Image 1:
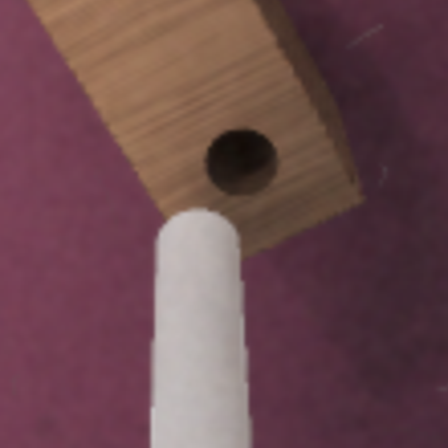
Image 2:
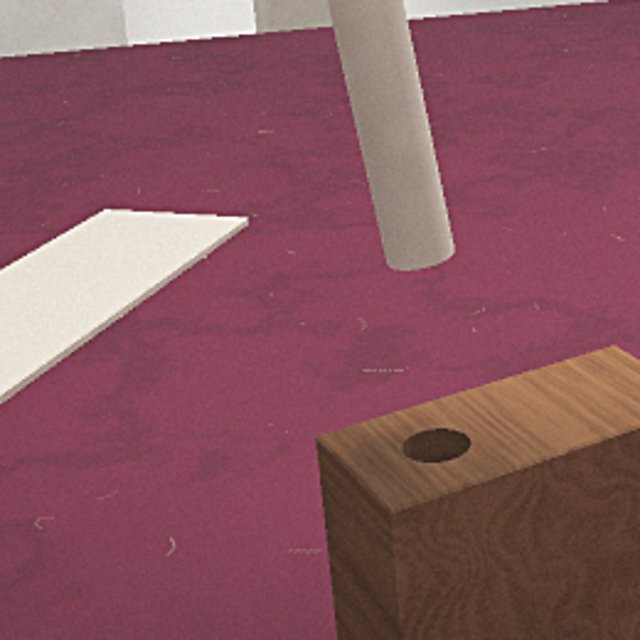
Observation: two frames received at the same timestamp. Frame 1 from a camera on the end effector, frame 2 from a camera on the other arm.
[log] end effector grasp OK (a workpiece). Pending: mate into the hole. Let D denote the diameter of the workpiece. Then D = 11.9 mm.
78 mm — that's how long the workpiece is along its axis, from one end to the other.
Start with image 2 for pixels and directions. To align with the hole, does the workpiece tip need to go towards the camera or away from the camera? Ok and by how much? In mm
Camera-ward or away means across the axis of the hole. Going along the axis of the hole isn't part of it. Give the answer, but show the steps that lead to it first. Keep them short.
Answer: Image 2: tip at (420, 256), hole at (436, 445)
Image 1: tip at (197, 245), hole at (241, 162)
Let g be the gap along the axis, d the offset away from image 2's camera, and s the offset to the right in image 2
s ≈ -0.3 mm
In image 2 it looks 32.6 mm out along the axis: 0.88 g + 0.48 d = 32.6
In image 1 it looks -7.2 mm across the axis (right is positive): -1.0 d + 0.02 s = -7.2
Solving: g = 33.1 mm, d = 7.2 mm
So: 7.2 mm towards
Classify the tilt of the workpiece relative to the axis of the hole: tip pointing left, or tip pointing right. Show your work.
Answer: Tip at (420, 256)
30 mm back along its center line: (384, 90)
If it were straight, that would be at (408, 87)
The difference has a component of 23.6 px left
At about 6.08 px/mm, that's 23.6 / 6.08 = 3.9 mm
Its rear end leans asin(3.9 / 30) = 7° that way, so its tip points right
So: right
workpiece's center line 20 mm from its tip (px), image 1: (199, 321)
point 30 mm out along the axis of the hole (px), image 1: (246, 232)
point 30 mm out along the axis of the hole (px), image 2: (425, 288)
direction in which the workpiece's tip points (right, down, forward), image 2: [0.16, 0.92, 0.36]
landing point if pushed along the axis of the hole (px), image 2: (433, 426)
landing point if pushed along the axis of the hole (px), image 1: (198, 166)
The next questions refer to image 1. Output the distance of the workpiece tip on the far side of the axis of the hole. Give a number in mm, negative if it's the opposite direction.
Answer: 0.5
